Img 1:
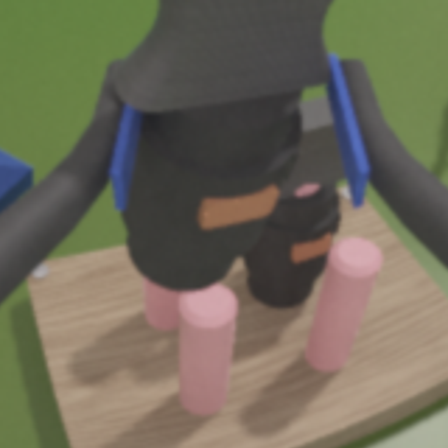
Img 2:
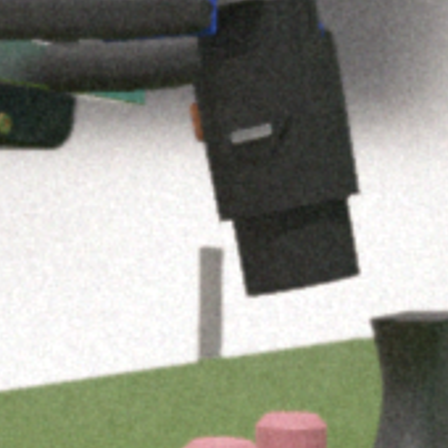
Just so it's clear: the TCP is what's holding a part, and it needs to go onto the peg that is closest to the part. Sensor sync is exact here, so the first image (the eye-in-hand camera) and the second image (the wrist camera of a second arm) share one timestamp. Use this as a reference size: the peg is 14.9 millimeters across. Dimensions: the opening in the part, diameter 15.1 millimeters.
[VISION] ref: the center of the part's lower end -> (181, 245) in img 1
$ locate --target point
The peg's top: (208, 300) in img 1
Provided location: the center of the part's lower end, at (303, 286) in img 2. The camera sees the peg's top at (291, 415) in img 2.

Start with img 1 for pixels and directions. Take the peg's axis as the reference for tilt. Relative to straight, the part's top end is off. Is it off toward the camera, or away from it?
toward
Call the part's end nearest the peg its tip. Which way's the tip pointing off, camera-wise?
Away from the camera.
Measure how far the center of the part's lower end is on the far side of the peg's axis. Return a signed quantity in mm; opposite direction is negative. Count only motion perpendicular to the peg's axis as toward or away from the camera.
-2.9
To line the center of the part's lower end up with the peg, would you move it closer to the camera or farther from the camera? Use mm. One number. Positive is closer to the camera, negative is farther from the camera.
-2.9
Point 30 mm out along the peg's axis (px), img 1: (211, 227)
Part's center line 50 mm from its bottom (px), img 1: (222, 98)
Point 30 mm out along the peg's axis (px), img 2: (295, 270)
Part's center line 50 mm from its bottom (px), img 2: (260, 44)
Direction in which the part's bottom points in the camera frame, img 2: [0.20, 0.96, 0.18]
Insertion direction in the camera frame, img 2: [-0.01, 0.98, 0.19]
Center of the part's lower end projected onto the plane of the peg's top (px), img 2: (300, 411)
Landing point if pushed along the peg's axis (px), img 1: (181, 308)
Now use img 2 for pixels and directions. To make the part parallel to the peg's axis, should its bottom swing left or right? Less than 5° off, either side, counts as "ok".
Left
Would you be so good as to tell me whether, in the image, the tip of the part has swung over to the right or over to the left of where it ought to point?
It has swung 12° over to the right.
